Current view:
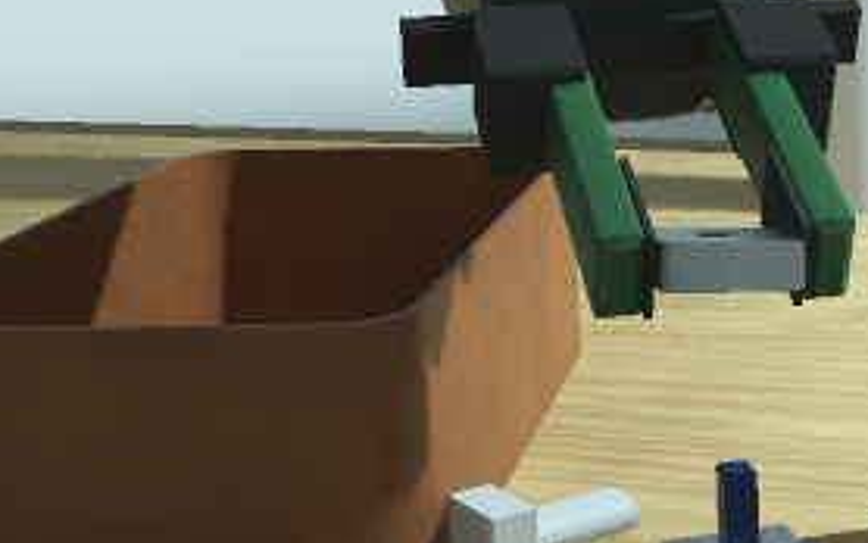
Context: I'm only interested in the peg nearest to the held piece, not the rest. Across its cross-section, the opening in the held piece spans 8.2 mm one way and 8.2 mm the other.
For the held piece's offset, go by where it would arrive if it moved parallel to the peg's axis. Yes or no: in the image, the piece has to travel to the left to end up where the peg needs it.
No

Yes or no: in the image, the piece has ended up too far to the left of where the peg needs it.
Yes

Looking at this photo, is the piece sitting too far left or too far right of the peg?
It's sitting too far left.

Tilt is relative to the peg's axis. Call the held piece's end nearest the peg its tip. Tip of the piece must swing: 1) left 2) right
2

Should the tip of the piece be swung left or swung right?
It should be swung right.

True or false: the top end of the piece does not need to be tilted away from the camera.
True

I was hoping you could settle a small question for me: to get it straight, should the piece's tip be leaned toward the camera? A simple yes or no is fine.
No

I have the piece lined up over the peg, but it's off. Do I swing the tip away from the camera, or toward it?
Away from the camera.
